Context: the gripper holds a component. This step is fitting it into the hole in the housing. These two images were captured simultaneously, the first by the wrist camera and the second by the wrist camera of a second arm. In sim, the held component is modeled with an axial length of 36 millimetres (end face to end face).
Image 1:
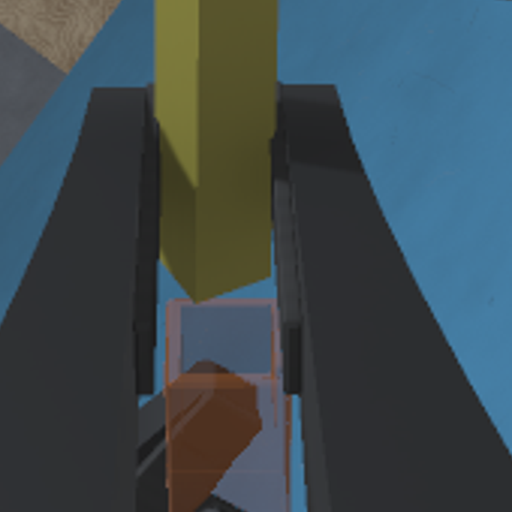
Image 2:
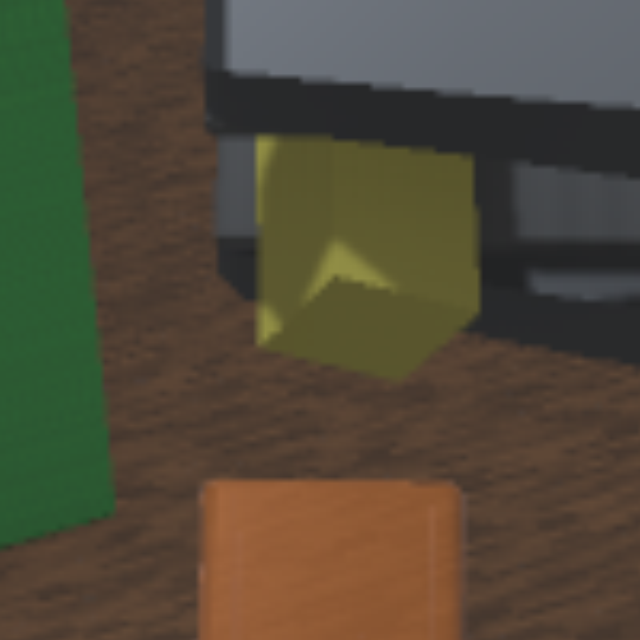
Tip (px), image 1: [212, 265]
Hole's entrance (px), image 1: [226, 338]
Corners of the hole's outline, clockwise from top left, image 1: [180, 306], [271, 304], [275, 372], [179, 373]
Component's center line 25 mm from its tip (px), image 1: [215, 38]
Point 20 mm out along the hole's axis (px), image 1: [224, 172]
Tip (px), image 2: [368, 330]
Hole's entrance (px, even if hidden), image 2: [333, 530]
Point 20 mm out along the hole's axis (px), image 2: [340, 177]
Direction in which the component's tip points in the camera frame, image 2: [0.01, 0.83, -0.56]
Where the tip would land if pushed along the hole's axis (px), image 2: [366, 519]
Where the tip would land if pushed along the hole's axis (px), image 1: [213, 350]
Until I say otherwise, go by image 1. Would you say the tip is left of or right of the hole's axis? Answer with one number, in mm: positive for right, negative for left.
-1.4
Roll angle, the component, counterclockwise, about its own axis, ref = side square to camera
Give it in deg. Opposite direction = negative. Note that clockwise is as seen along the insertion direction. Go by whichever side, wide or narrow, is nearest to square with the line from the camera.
30
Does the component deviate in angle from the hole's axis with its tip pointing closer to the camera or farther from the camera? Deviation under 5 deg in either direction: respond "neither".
neither
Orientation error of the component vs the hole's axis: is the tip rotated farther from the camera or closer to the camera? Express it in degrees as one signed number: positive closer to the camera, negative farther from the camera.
2
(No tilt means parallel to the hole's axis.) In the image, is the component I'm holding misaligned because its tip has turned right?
No
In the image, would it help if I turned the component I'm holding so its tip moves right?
Yes
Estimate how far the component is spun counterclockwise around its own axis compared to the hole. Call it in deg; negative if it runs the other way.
29
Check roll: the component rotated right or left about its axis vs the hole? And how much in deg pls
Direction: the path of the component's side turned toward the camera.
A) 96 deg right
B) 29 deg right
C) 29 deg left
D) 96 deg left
B
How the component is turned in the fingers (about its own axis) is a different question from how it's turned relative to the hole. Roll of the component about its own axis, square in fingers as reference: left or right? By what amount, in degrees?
Right, 29 deg
